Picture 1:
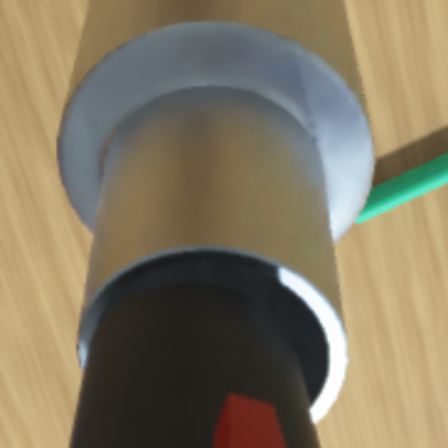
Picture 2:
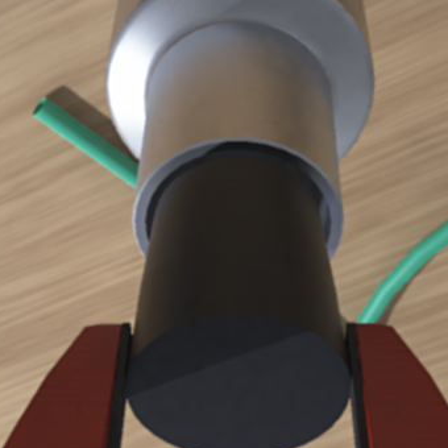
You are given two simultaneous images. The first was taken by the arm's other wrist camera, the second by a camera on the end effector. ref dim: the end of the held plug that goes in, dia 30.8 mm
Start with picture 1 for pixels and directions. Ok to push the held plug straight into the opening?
Not yet. Tilt the held plug's tail end 3° left, pivoting on its leading end. Move the held plug 2.6 mm right and 0.5 mm away from the camera. Then guide it straight in.
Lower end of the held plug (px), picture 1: (191, 365)
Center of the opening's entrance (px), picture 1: (210, 357)
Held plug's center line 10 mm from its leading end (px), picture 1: (193, 430)
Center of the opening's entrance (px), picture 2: (238, 227)
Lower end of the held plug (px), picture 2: (237, 223)
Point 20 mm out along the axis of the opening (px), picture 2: (237, 307)
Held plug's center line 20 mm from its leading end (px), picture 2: (237, 310)
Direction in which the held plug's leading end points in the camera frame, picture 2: [0.00, -0.74, 0.67]
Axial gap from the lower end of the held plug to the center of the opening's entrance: 2.2 mm
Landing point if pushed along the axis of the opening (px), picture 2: (237, 215)
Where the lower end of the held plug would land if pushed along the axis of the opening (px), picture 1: (191, 352)
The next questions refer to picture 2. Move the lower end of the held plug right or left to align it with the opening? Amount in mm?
0.1 mm right
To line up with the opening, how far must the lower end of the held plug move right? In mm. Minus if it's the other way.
0.1
